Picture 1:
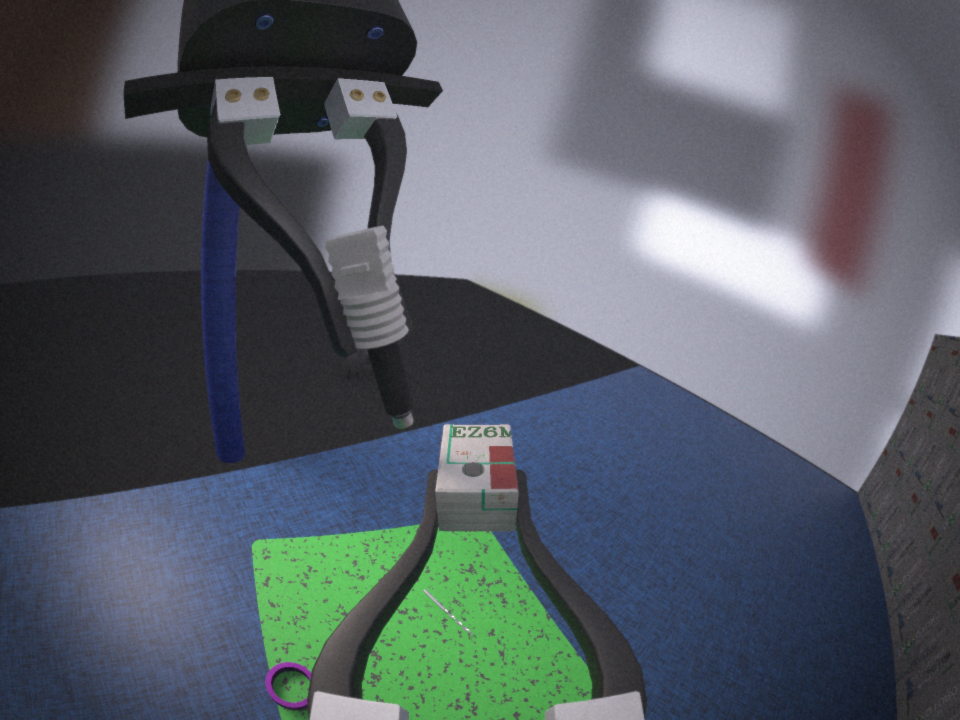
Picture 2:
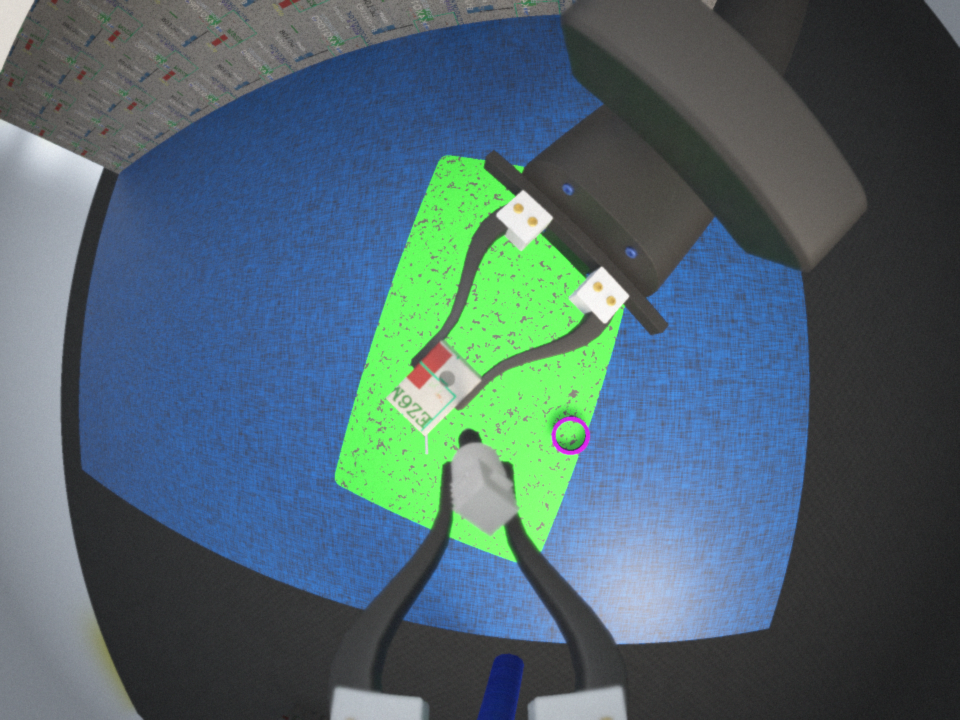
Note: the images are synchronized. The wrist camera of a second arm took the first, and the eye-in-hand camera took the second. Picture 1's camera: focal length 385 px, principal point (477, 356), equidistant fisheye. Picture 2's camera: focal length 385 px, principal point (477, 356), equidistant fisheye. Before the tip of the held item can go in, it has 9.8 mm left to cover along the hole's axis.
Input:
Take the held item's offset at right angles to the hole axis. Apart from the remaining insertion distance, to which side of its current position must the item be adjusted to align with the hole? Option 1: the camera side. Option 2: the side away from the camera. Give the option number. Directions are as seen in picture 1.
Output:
1
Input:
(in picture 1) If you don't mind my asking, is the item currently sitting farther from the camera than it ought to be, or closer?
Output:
farther
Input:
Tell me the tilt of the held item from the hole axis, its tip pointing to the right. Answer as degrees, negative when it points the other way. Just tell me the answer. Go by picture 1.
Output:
8
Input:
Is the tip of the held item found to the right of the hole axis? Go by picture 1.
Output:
no
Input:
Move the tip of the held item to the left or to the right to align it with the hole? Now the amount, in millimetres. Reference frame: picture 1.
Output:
right, 18 mm
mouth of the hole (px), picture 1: (473, 469)
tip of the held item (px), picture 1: (404, 422)
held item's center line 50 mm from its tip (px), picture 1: (356, 237)
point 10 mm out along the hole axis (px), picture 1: (473, 439)
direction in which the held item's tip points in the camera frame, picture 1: [0.15, 0.89, 0.42]
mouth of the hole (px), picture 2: (447, 378)
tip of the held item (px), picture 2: (468, 434)
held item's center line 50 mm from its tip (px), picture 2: (486, 509)
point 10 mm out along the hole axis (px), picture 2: (444, 382)
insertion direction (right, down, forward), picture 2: [0.02, -0.07, 1.00]
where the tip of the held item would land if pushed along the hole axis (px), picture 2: (469, 427)
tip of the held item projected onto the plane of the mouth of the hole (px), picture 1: (407, 451)
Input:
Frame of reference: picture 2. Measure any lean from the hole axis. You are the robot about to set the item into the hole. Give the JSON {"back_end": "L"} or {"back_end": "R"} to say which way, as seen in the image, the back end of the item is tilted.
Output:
{"back_end": "R"}
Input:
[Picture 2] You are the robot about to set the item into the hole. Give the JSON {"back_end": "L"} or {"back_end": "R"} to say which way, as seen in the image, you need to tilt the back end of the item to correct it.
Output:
{"back_end": "L"}
